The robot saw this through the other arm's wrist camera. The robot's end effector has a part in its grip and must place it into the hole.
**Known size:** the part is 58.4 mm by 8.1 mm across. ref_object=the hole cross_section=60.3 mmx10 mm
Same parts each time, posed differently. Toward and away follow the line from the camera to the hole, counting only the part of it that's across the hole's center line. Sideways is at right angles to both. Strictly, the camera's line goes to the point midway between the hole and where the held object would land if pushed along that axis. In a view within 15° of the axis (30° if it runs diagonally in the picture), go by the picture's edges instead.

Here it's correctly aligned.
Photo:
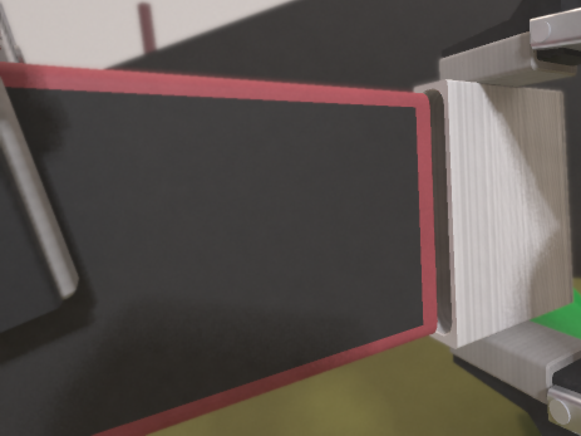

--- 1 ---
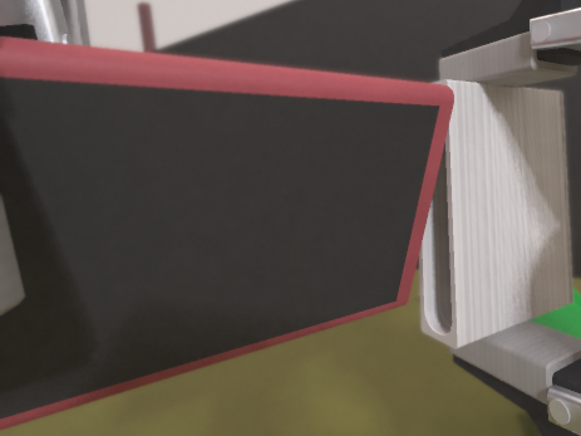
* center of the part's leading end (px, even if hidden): (422, 200)

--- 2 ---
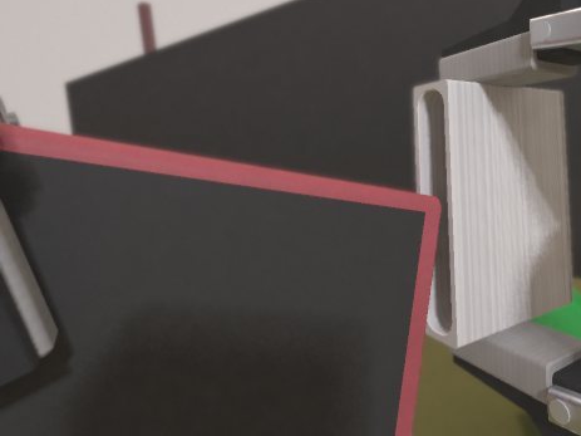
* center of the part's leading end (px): (419, 319)

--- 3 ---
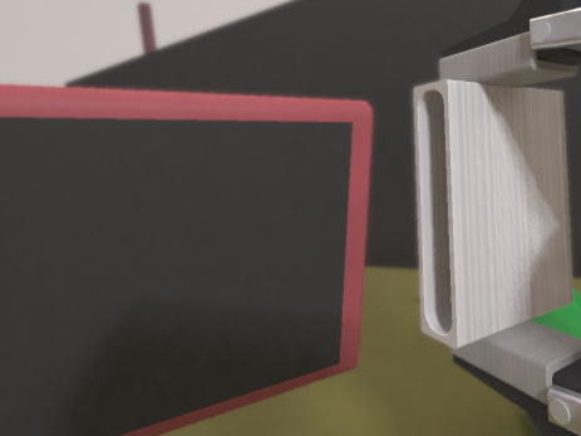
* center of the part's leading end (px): (359, 236)

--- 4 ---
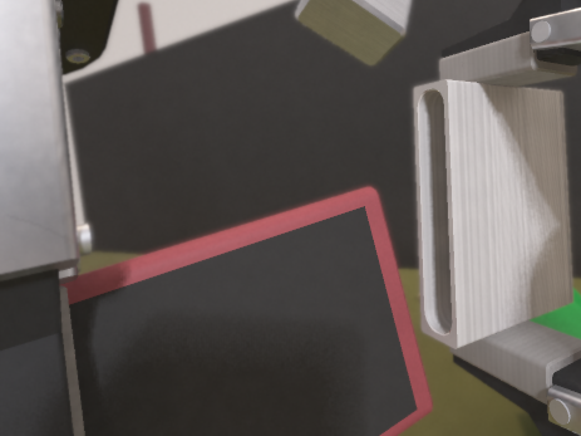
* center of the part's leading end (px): (399, 295)

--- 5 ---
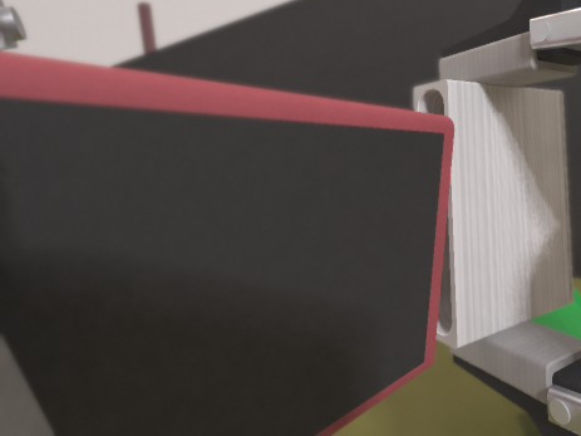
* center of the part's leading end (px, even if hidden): (431, 240)

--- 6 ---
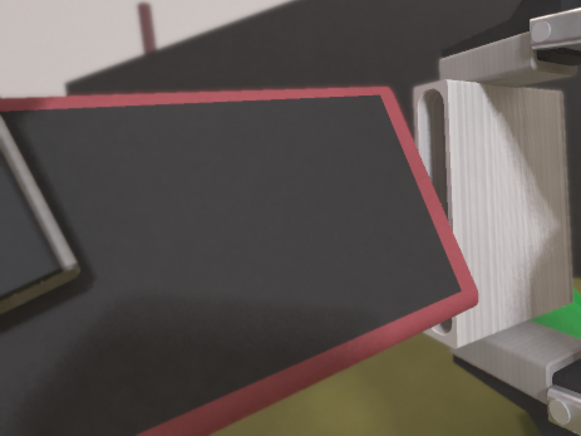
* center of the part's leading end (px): (424, 187)
